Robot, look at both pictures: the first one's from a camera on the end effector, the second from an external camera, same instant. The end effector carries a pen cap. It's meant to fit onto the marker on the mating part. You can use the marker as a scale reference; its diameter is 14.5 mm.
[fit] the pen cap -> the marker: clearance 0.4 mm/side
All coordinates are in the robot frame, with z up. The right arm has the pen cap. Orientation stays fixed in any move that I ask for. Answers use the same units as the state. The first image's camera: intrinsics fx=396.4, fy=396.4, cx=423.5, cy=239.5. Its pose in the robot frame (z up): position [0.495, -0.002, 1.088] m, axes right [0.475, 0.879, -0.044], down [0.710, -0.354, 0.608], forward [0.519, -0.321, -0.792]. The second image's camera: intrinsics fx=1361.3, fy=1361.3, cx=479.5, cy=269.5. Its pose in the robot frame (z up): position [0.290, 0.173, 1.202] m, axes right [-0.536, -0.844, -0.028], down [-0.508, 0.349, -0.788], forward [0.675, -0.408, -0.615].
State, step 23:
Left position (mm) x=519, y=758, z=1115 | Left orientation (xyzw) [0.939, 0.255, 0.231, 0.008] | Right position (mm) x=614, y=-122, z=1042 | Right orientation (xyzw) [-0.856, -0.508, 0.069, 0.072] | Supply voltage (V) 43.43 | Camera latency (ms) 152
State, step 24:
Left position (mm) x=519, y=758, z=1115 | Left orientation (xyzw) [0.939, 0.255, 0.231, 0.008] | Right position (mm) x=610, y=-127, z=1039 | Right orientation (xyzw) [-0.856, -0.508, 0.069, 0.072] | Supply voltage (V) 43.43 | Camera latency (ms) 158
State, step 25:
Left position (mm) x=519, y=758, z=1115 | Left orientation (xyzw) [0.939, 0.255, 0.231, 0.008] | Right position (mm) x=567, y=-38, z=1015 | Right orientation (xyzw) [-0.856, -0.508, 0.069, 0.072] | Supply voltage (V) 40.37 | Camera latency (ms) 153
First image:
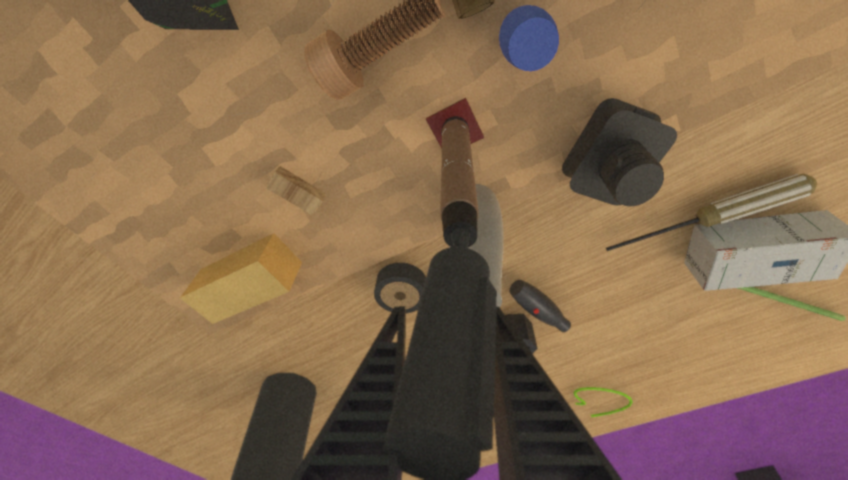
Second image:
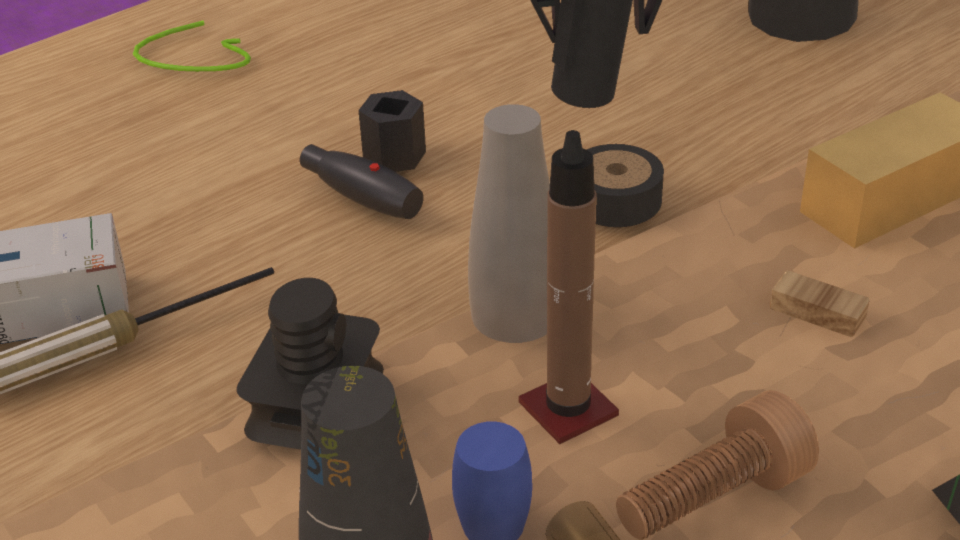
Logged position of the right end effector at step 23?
x=614, y=-122, z=1042
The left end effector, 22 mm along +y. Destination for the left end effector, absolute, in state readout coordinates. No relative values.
x=519, y=780, z=1115
